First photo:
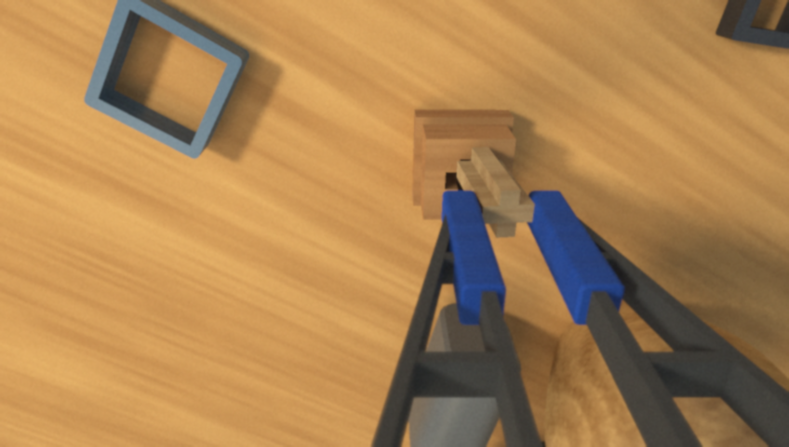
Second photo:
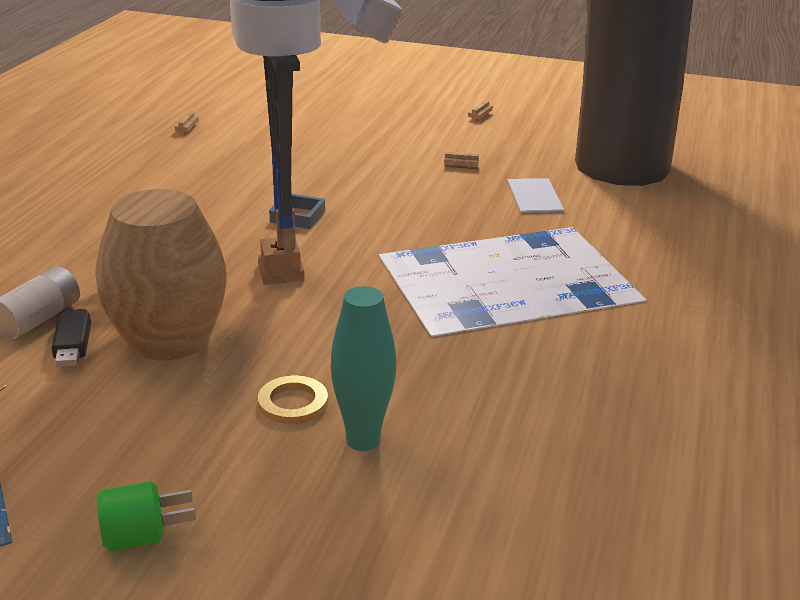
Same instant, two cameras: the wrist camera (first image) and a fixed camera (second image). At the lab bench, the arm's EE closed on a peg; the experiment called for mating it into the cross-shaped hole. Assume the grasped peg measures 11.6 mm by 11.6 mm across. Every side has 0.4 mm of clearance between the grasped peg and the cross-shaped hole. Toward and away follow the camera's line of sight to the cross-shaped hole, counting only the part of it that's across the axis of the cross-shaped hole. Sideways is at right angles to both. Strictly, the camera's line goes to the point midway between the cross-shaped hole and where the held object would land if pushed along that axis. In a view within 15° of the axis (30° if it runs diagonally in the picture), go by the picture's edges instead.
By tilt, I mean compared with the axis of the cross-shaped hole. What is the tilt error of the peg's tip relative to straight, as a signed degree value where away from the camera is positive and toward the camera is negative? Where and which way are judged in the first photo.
-2°
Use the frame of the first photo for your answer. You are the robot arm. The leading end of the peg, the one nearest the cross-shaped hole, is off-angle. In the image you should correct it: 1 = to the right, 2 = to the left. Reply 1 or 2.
1
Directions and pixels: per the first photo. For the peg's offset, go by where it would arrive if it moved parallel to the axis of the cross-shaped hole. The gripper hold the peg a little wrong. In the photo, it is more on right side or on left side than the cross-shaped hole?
Right side
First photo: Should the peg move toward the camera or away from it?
away
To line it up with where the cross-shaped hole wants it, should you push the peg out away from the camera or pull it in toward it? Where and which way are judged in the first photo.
Push out
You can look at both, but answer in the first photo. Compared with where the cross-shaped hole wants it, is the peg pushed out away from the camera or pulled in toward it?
Pulled in
